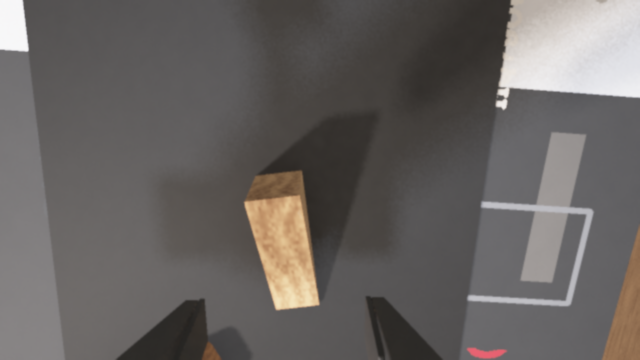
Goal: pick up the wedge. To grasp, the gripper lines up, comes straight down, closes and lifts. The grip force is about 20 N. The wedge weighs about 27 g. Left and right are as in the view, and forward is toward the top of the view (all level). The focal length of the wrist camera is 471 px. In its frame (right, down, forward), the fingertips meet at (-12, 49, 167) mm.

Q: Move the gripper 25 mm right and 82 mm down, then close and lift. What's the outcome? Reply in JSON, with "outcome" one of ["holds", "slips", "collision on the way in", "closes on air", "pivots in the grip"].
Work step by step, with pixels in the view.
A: Open fingertips: (288, 231) and (395, 230)
Their height above the table: 11 mm
Way in: a finger hits the wedge at (283, 233).
Answer: {"outcome": "collision on the way in"}
